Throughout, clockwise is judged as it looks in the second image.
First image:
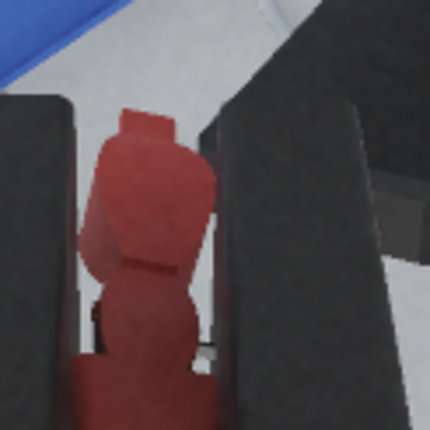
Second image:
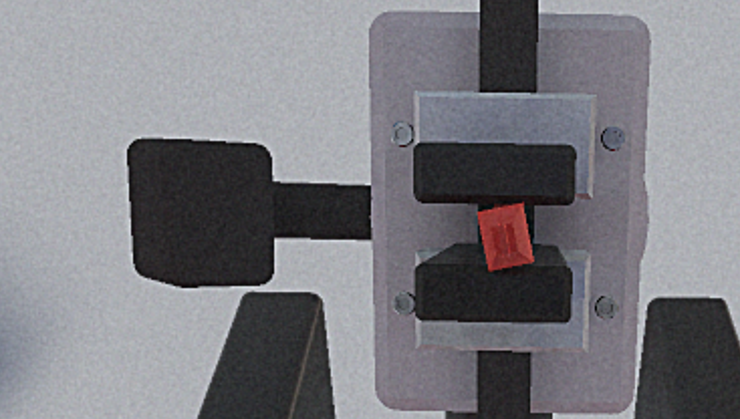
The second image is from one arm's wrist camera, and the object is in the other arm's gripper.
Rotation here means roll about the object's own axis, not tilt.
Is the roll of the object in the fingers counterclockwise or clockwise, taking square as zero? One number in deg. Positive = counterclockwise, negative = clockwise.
12

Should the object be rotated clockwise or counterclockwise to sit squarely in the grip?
Clockwise
